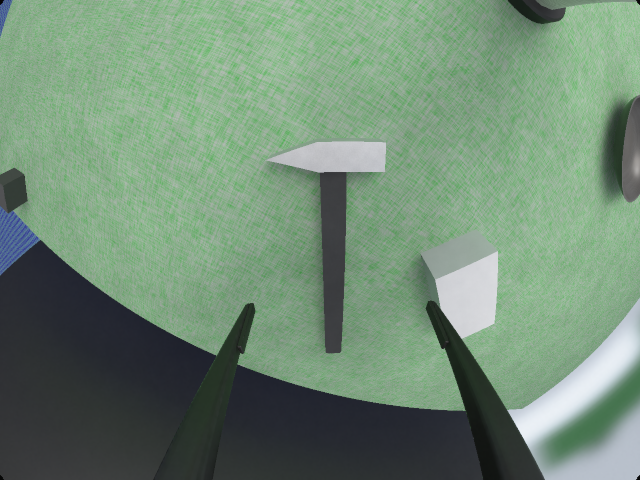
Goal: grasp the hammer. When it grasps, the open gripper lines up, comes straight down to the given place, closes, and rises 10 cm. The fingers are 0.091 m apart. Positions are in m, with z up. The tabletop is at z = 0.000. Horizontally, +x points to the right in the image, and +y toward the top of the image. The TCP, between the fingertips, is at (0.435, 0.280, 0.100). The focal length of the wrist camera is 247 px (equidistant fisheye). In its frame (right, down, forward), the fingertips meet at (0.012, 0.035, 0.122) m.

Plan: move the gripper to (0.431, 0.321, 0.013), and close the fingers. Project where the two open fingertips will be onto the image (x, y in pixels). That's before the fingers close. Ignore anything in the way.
(271, 179) and (393, 179)

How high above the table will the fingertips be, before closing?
0.013 m

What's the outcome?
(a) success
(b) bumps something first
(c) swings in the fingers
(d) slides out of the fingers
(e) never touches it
a

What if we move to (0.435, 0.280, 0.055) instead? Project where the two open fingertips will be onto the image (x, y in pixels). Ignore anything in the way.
(269, 257) and (405, 257)

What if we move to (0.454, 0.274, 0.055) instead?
(299, 267) and (429, 265)

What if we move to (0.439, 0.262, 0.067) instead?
(275, 291) and (410, 289)

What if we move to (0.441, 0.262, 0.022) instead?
(286, 253) and (397, 253)
